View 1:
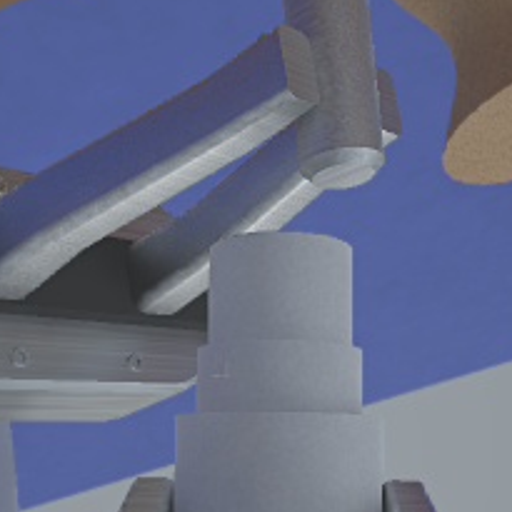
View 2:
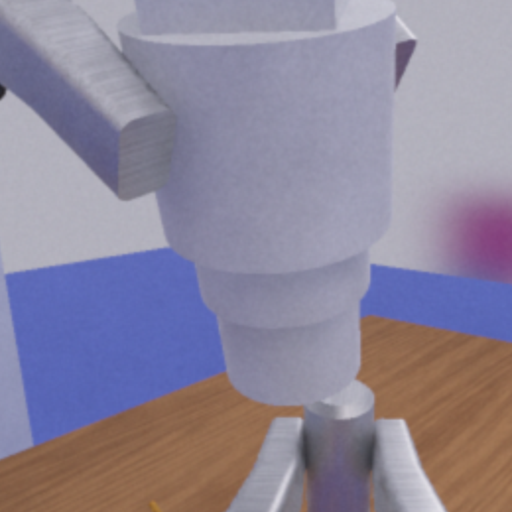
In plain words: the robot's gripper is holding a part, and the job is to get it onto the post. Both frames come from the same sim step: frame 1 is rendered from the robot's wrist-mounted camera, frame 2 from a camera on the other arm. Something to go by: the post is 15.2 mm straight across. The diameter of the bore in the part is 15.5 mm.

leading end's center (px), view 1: [280, 250]
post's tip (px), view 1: [343, 176]
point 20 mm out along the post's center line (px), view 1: [354, 287]
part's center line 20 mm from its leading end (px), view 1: [279, 362]
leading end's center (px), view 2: [294, 363]
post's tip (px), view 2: [339, 390]
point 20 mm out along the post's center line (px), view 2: [339, 304]
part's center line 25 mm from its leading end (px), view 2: [281, 243]
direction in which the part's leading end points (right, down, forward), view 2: [0.04, 0.76, 0.64]
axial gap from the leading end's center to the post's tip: 12.0 mm
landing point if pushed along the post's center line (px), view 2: [296, 414]
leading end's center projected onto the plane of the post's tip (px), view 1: [274, 184]

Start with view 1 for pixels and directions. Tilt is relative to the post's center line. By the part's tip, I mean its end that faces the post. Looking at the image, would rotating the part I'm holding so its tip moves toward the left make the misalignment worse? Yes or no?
No

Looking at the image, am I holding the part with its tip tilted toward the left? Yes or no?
No

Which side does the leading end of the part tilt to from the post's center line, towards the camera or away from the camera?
towards
